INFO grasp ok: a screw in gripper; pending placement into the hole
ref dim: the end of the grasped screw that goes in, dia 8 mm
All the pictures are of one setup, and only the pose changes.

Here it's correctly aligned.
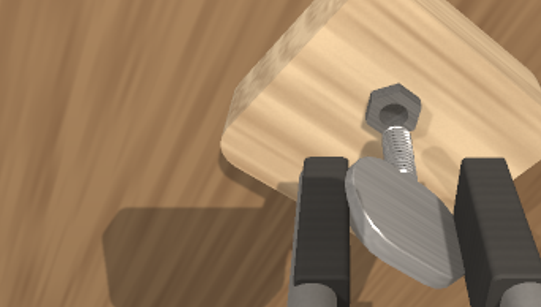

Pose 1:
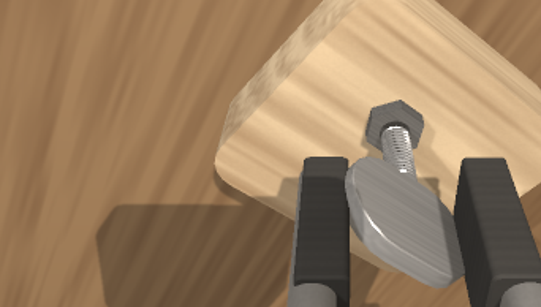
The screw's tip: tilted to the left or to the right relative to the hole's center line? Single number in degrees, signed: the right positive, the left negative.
0
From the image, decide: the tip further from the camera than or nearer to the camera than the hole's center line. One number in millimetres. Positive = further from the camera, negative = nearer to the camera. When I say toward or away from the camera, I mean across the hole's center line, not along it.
0.0
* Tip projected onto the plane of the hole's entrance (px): (395, 133)

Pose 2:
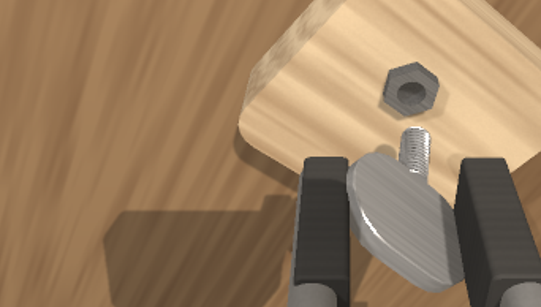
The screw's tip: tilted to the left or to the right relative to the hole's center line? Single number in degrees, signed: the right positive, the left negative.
10
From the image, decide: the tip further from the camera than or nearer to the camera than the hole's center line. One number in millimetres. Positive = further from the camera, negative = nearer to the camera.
4.3
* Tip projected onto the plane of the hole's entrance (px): (411, 106)

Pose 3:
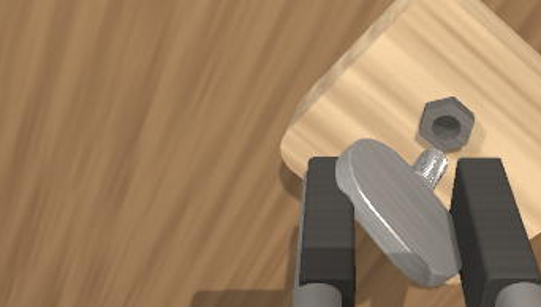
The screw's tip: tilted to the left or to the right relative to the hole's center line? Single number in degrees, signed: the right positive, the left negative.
13
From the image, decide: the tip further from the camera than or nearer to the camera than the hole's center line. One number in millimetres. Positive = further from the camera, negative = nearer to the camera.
2.8
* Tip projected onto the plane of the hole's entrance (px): (434, 135)

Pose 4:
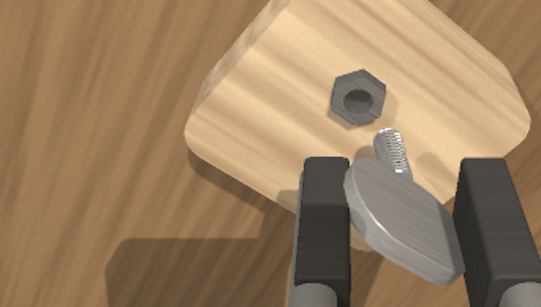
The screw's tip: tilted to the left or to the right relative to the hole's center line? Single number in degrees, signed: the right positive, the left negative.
-5
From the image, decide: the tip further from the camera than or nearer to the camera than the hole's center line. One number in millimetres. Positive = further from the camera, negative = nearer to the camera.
6.6
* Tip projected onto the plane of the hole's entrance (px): (385, 119)

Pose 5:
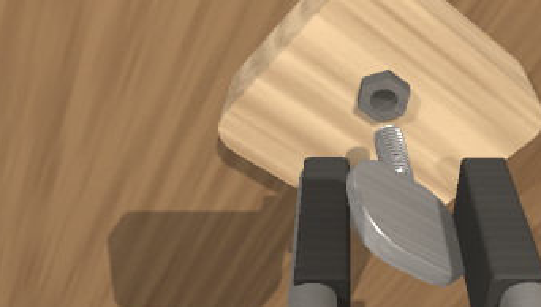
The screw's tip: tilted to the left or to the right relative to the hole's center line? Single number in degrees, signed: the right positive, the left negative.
-5
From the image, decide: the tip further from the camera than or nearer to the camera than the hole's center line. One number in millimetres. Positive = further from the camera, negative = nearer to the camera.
-1.4
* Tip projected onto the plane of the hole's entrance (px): (384, 96)

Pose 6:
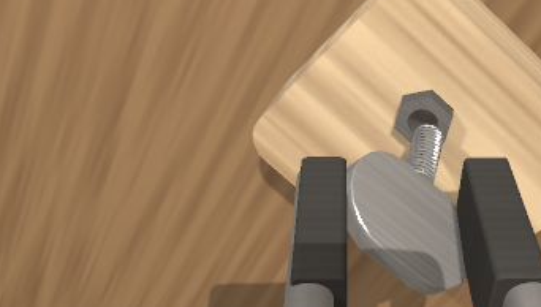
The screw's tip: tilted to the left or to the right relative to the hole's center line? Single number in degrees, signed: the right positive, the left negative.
3
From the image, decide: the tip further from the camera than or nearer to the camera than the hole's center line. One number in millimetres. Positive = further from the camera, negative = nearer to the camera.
1.6
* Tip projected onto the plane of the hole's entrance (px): (430, 129)

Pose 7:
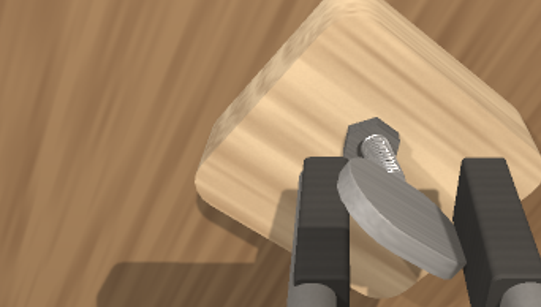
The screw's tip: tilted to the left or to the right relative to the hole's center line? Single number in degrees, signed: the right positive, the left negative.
-10
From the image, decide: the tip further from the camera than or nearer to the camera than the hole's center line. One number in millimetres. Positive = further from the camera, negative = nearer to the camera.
-2.6
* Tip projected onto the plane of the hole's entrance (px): (374, 142)
